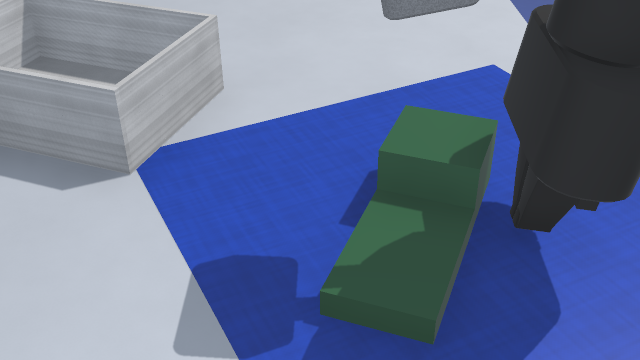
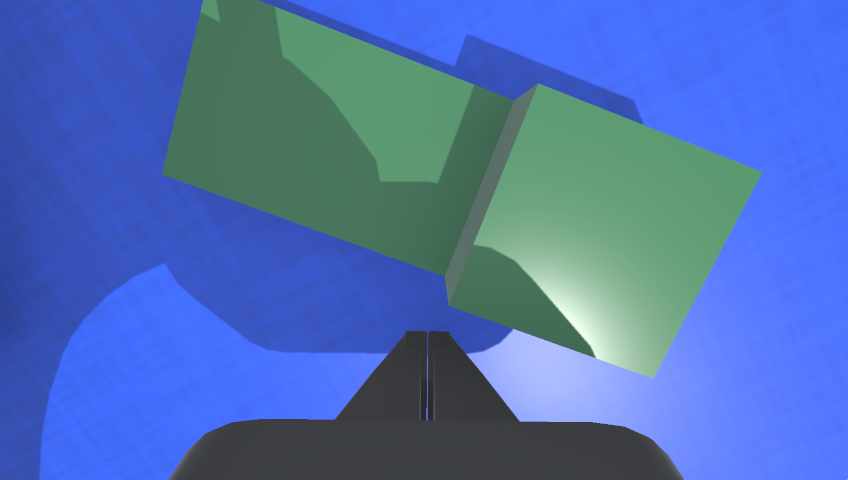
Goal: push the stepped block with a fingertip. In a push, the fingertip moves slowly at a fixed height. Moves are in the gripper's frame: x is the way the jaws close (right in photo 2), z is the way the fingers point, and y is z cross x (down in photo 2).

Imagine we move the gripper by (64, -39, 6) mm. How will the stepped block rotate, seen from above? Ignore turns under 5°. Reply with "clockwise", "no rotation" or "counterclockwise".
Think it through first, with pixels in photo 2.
The push goes from (427, 355) to (629, 243).
In photo 2, it goes mostly right.
The center of mass is at (479, 193).
The push's line passes below the center of mass.
Pushing right, below the center of mass, turns it counterclockwise.
Answer: counterclockwise

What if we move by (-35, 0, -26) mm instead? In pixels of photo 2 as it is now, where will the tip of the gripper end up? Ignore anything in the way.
(302, 412)
